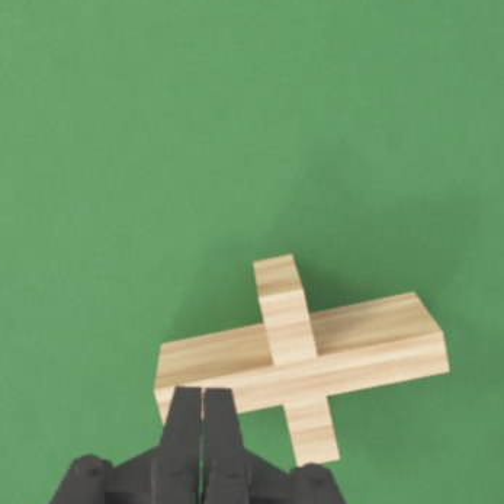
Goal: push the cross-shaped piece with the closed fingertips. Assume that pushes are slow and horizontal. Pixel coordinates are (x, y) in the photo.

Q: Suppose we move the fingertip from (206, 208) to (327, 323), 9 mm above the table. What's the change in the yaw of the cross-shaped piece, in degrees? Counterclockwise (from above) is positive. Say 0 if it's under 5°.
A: -44
